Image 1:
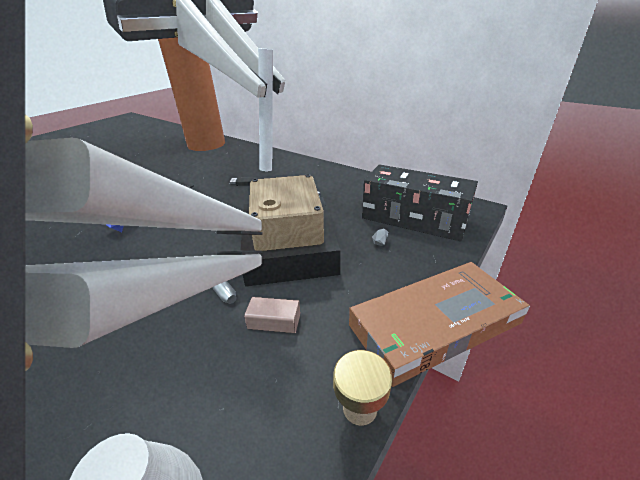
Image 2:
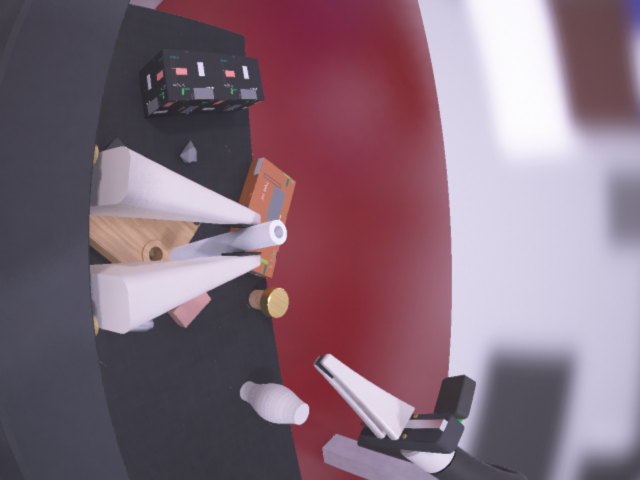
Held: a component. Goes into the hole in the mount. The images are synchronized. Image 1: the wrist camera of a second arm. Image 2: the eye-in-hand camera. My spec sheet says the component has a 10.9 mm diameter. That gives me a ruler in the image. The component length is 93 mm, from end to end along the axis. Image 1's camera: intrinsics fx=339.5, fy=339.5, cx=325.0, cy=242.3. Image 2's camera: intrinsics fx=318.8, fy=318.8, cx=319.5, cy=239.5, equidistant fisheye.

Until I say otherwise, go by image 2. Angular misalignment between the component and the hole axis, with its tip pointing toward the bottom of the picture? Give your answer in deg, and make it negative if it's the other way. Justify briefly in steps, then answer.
Tip at (177, 255)
50 mm back along its center line: (220, 245)
If it were straight, that would be at (221, 259)
The difference has a component of 13.8 px toward the top of the picture
At about 1.89 px/mm, that's 13.8 / 1.89 = 7.3 mm
Its back end leans asin(7.3 / 50) = 8° that way, so its tip points toward the bottom of the picture
=> +8
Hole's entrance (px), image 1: (269, 202)
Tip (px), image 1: (265, 169)
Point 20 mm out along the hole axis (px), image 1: (266, 183)
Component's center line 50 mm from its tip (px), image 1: (265, 109)
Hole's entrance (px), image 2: (155, 254)
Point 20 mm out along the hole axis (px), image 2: (167, 255)
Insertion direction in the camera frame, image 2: [-0.81, 0.00, 0.59]
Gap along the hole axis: 33.5 mm
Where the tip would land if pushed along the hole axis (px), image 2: (156, 253)
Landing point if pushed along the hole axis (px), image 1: (270, 202)
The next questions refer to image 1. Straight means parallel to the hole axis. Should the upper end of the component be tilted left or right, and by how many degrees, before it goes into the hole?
Left, 7 degrees
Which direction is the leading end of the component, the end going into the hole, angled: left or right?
left
